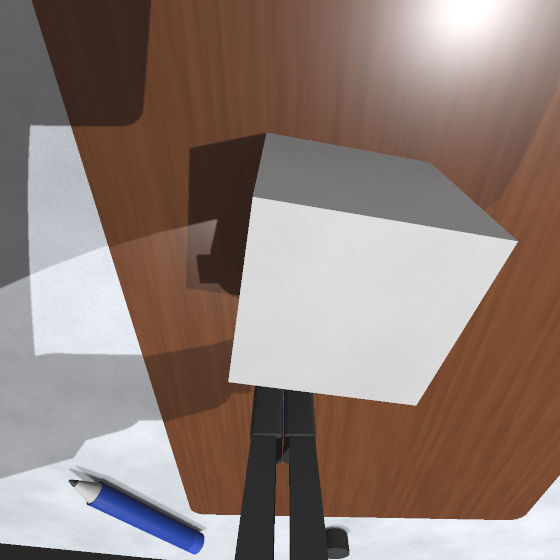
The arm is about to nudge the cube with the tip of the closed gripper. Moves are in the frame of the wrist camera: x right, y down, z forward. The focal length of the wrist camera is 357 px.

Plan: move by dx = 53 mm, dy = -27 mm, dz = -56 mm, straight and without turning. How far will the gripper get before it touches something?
About 33 mm

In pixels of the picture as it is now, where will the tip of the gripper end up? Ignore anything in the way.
(539, 351)

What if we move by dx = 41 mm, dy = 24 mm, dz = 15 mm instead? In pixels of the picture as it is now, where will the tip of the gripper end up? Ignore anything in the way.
(383, 441)

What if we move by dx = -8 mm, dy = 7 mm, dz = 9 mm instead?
(262, 405)

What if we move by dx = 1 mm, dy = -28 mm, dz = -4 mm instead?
(285, 319)

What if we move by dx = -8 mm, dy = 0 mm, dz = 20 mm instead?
(264, 379)
